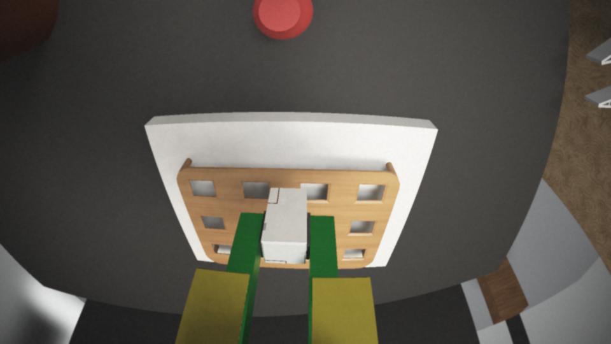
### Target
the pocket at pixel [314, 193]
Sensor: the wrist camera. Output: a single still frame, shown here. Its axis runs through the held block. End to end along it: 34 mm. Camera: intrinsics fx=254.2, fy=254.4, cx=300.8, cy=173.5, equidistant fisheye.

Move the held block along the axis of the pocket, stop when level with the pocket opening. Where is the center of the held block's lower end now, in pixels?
(292, 153)

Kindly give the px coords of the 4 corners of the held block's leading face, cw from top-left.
(272, 188), (305, 188), (304, 207), (273, 207)

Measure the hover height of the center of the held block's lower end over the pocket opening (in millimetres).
39 mm

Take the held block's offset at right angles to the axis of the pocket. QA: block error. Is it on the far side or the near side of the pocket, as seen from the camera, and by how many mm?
Near side, 31 mm

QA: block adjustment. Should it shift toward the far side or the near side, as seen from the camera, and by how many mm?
Far side, 31 mm

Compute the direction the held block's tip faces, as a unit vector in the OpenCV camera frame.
[0.02, -0.56, 0.83]

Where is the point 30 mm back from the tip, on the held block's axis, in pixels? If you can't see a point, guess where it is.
(284, 247)

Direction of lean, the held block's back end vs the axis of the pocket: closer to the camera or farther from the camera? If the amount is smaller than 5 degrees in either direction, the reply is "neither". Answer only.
neither

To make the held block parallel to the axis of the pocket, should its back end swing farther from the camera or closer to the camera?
farther

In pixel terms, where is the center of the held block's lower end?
(289, 198)
